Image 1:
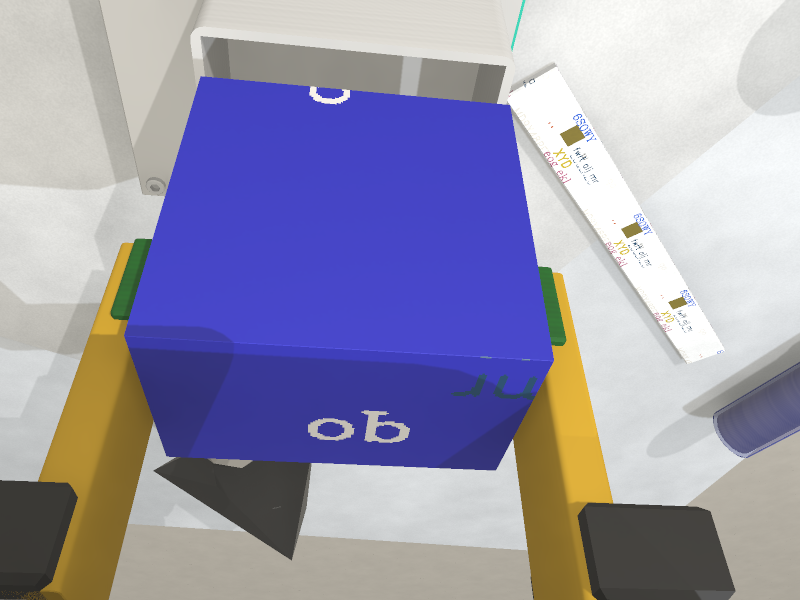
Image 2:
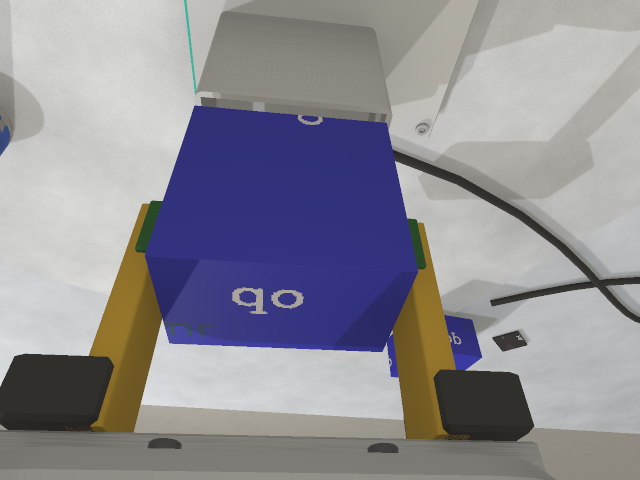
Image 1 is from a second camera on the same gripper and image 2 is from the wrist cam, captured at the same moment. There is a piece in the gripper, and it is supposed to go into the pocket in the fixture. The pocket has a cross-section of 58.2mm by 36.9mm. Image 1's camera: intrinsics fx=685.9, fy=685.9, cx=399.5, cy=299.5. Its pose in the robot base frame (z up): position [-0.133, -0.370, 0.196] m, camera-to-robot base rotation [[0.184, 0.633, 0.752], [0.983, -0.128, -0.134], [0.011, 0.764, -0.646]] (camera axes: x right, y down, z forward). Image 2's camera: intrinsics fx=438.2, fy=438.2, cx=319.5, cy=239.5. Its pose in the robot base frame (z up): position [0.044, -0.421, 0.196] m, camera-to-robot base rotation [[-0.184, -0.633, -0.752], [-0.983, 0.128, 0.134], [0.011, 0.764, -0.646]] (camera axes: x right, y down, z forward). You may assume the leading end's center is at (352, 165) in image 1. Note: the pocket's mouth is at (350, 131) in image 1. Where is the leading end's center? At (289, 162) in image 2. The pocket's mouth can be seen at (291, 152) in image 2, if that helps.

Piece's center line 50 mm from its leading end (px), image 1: (341, 372)
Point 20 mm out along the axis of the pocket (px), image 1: (347, 194)
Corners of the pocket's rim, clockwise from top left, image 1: (200, 35), (506, 66), (470, 207), (217, 187)
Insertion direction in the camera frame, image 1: [-0.01, -0.76, 0.65]
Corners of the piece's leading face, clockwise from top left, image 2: (194, 105), (386, 122), (364, 208), (204, 196)
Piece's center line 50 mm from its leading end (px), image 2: (282, 285)
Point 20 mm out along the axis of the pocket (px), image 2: (289, 192)
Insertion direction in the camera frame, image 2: [-0.01, -0.76, 0.65]
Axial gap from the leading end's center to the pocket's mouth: 8 mm
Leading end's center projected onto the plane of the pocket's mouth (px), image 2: (289, 146)
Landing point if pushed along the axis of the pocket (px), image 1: (354, 140)
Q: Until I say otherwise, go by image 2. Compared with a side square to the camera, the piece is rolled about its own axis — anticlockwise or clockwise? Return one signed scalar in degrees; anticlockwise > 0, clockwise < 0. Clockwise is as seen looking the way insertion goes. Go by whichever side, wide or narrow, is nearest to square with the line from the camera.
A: -1
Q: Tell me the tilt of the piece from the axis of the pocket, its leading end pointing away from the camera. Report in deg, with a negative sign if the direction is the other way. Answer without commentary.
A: 2
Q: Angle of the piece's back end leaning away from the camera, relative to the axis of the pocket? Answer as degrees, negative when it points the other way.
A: -2
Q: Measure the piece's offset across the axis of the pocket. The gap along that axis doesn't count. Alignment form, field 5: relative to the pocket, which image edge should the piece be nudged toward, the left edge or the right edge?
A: Right edge
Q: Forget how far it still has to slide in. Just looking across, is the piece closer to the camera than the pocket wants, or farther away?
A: closer
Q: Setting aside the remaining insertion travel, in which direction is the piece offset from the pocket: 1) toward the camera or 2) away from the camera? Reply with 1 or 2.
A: 1
